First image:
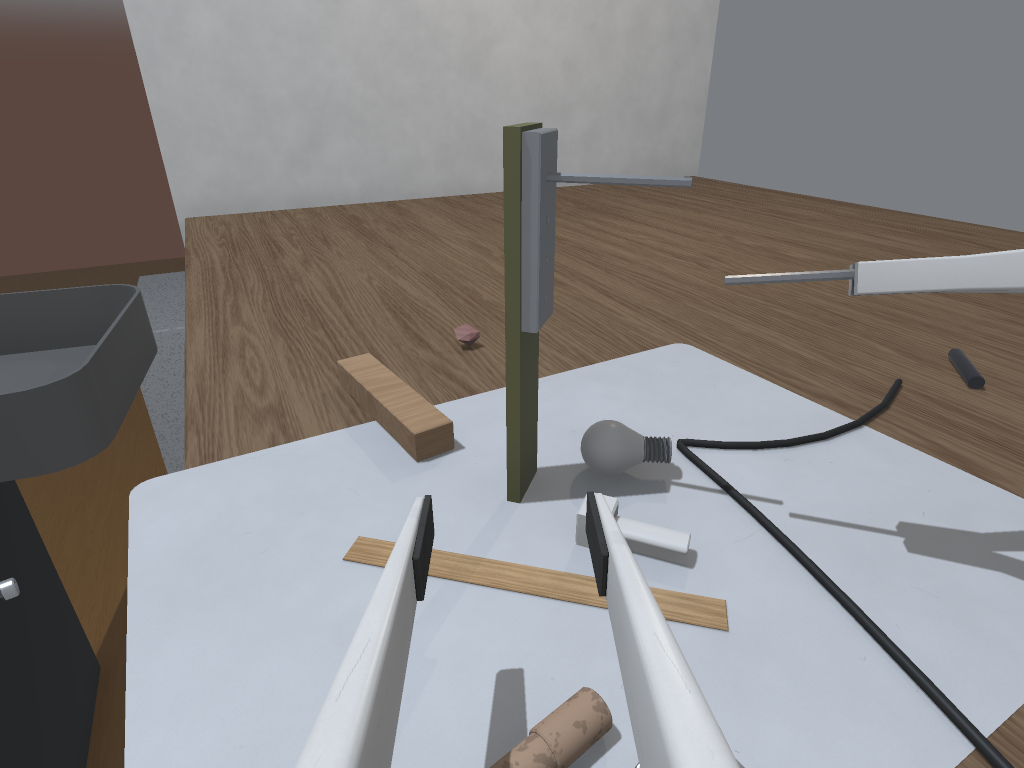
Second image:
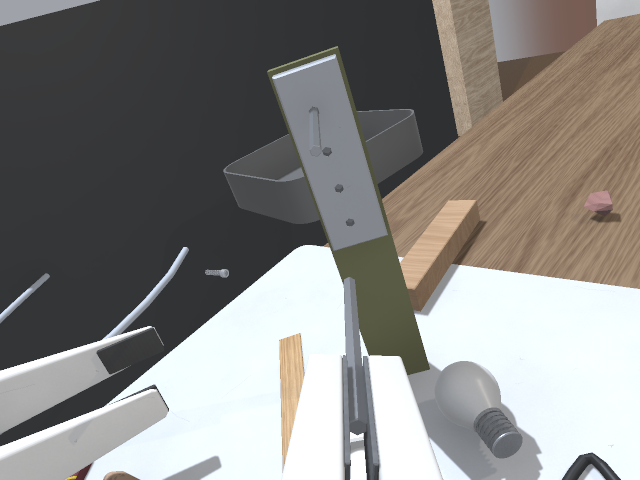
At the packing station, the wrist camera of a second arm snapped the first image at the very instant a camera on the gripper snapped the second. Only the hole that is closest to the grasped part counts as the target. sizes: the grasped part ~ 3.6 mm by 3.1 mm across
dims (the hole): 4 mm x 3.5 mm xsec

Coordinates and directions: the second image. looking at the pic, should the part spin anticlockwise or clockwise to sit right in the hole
anticlockwise
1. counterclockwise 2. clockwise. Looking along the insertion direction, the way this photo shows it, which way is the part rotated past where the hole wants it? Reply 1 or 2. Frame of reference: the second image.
2
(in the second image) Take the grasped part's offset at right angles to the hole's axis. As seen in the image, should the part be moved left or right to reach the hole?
Right
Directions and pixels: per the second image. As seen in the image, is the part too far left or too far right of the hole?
Too far left
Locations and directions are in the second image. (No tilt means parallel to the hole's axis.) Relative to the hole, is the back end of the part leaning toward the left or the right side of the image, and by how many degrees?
Toward the left side, 2 degrees
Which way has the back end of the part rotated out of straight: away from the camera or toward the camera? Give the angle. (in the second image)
Toward the camera, 8°
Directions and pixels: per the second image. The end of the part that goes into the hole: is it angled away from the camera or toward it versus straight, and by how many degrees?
Away from the camera, 8°
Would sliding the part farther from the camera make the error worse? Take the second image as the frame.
Yes
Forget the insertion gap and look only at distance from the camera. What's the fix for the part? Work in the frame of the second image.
Move it toward the camera.
